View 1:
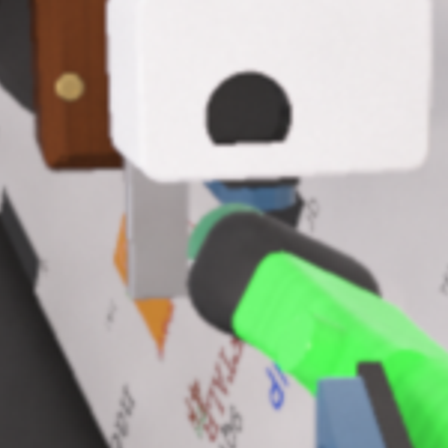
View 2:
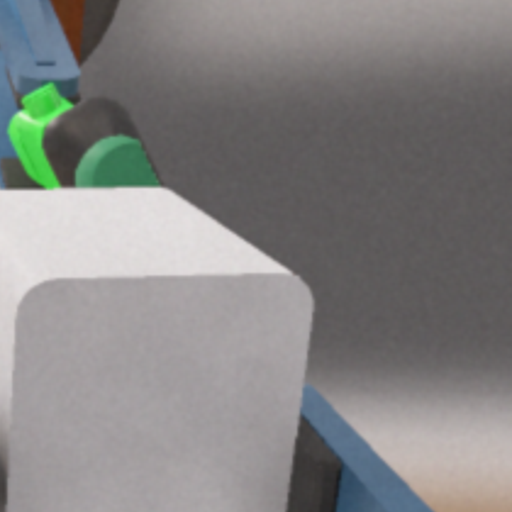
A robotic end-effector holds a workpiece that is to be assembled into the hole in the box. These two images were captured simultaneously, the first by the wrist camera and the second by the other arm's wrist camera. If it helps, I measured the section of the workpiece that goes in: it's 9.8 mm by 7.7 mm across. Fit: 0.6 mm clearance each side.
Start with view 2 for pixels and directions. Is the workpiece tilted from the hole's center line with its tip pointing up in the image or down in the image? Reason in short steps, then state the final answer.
Tip at (132, 183)
50 mm back along its center line: (65, 152)
If it were straight, that would be at (38, 116)
The difference has a component of 36.1 px down in the image
At about 6.78 px/mm, that's 36.1 / 6.78 = 5.3 mm
Its back end leans asin(5.3 / 50) = 6° that way, so its tip points up in the image
So: up
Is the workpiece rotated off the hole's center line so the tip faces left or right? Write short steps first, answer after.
Tip at (132, 183)
50 mm back along its center line: (65, 152)
If it were straight, that would be at (38, 116)
The difference has a component of 27.9 px right
At about 6.59 px/mm, that's 27.9 / 6.59 = 4.2 mm
Its back end leans asin(4.2 / 50) = 5° that way, so its tip points left
So: left
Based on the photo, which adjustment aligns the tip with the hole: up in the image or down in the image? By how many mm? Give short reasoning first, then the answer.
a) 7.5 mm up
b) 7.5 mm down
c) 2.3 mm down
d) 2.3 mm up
Tip at (132, 183), hole at (98, 321)
Gap along the axis ≈ 28.5 mm
Pushed straight in, it lands at (215, 243)
Its miss has a component of 75.7 px up in the image
Scale that way ≈ 10.08 px/mm
Offset = 75.7 / 10.08 = 7.5 mm
So: b
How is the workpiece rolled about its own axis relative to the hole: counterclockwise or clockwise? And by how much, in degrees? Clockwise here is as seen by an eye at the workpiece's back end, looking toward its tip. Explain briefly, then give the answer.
Across its tip, its midline runs from (103, 198) to (161, 168)
Matched to the hole, that would run from (100, 183) to (163, 183)
So it's rolled about 28° clockwise
So: clockwise, 28 degrees
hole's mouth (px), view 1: (248, 116)
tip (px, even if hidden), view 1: (231, 248)
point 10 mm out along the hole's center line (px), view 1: (265, 124)
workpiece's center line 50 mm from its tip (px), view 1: (411, 398)
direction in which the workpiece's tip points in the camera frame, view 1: [-0.27, -0.34, 0.90]
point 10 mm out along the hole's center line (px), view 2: (73, 293)
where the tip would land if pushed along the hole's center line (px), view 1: (189, 211)
